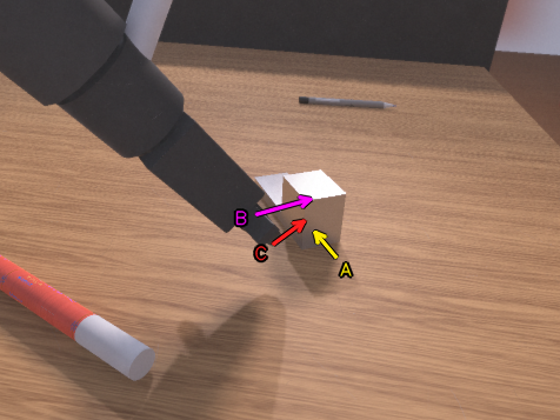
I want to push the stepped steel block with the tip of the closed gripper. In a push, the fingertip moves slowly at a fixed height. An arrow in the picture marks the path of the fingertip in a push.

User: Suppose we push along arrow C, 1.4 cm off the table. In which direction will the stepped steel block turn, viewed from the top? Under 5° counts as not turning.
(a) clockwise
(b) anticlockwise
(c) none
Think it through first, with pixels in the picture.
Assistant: The push goes from (273, 243) to (303, 221).
In the picture, it goes mostly right.
The center of mass is at (303, 204).
The push's line passes below the center of mass.
Pushing right, below the center of mass, turns it counterclockwise.
Answer: b
